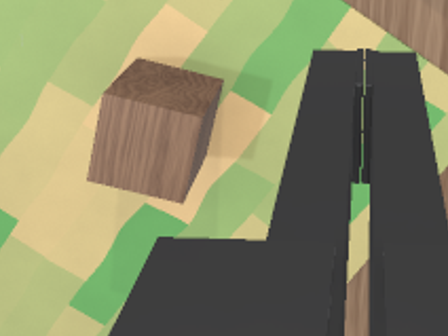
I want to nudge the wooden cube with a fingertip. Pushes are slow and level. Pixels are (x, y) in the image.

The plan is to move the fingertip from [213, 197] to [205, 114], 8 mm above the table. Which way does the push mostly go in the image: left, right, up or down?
up

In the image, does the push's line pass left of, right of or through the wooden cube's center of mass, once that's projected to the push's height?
Right of it

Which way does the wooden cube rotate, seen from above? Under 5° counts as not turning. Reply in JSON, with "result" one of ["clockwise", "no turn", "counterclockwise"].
{"result": "counterclockwise"}
